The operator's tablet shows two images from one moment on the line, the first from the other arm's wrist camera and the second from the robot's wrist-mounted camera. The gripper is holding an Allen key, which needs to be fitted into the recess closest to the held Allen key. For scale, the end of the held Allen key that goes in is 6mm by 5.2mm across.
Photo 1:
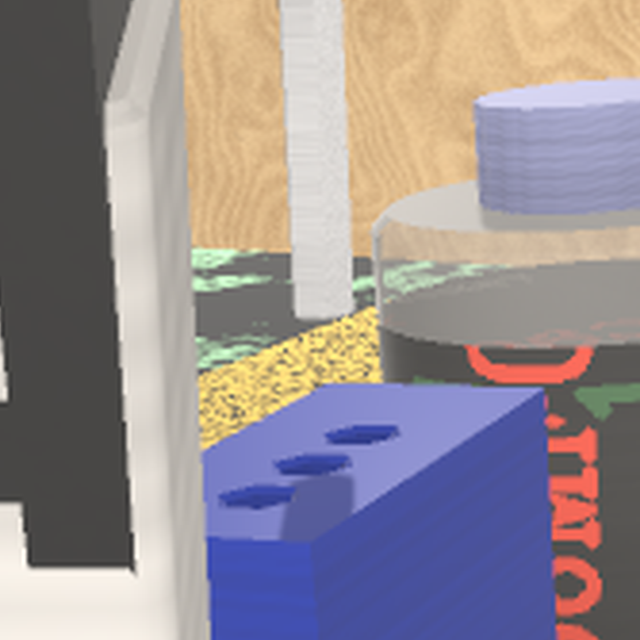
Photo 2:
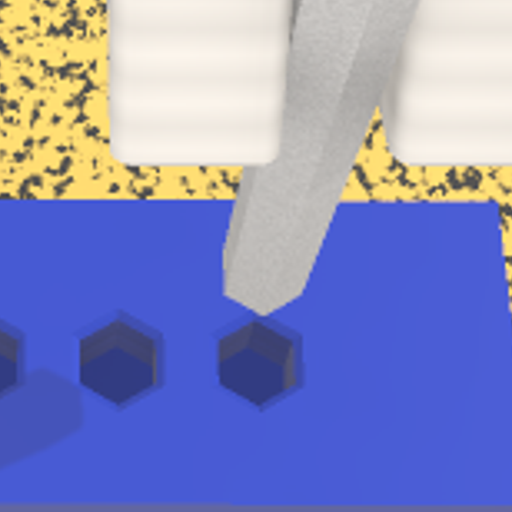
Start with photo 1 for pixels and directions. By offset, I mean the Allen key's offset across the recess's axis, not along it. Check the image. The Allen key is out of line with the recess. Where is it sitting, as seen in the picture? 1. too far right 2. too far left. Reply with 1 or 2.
2
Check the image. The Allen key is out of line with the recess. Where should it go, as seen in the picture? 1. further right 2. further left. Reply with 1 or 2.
1
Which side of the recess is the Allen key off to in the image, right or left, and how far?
Left, 2.6 mm
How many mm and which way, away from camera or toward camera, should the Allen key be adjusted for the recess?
0.7 mm toward the camera.
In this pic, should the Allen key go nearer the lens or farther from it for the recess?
Nearer
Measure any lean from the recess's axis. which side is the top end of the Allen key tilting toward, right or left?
right
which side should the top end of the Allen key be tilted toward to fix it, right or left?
left
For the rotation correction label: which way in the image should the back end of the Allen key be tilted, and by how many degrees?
Left, 2°
